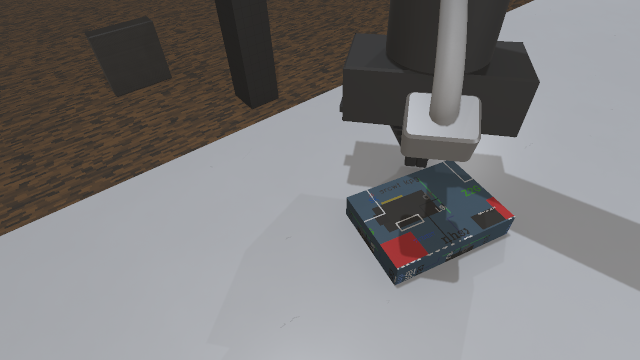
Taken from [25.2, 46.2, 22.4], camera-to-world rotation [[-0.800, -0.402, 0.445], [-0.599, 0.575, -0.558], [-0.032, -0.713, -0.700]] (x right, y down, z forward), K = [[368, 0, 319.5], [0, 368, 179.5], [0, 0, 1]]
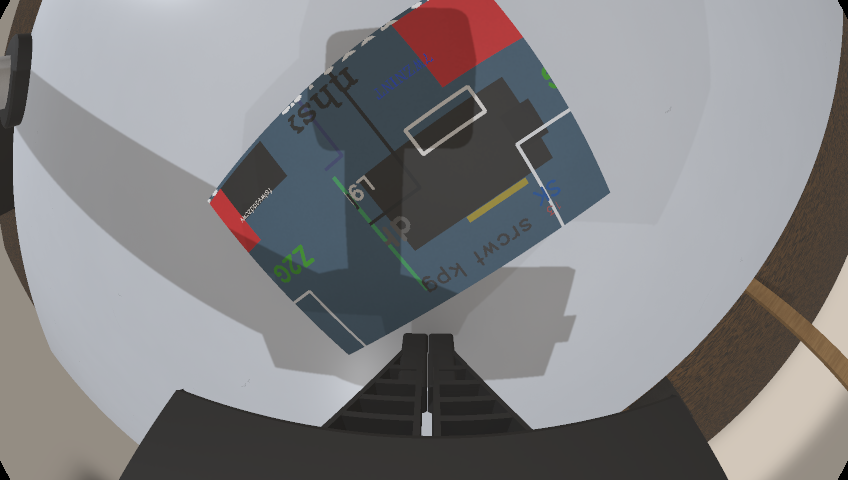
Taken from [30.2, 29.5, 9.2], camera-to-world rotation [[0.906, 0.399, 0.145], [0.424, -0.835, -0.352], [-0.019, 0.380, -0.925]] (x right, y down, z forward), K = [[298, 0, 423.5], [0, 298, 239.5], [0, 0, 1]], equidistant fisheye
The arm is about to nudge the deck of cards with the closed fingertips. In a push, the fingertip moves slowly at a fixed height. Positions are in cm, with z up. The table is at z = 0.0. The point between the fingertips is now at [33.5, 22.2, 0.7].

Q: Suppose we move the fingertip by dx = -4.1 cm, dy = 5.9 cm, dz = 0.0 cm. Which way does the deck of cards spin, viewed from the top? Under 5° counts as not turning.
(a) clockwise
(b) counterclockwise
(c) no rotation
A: a
